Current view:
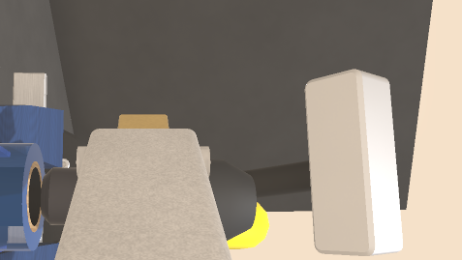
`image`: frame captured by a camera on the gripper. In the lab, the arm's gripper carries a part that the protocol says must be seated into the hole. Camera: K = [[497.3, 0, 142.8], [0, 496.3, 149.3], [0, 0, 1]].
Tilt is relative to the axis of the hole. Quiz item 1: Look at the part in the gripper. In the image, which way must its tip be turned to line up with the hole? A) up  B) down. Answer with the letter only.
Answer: B
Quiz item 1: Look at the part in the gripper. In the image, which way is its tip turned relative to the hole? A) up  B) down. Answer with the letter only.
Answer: A
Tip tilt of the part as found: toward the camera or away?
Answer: As found, the tip is tilted 3.5° toward the camera.
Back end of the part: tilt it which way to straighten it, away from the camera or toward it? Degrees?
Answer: Toward the camera, 3.5°
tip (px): (43, 195)
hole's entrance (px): (35, 196)
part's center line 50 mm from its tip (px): (244, 201)
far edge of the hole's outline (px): (41, 196)
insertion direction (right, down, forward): [-1.00, 0.00, 0.00]
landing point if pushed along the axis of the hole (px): (32, 195)
